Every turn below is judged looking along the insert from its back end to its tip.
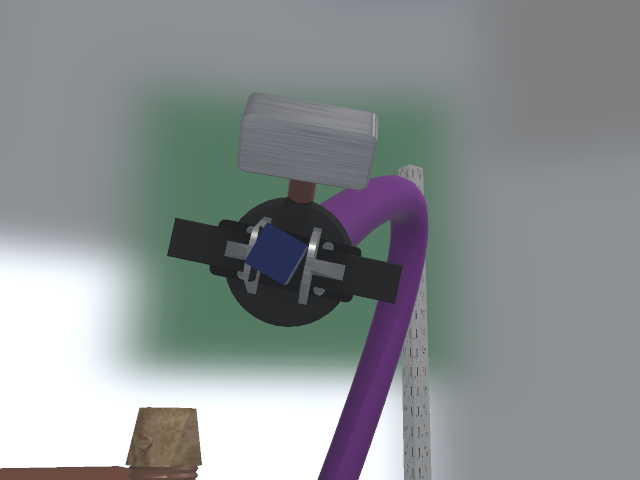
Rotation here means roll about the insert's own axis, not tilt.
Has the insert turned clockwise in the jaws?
no

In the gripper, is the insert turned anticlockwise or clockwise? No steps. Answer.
anticlockwise
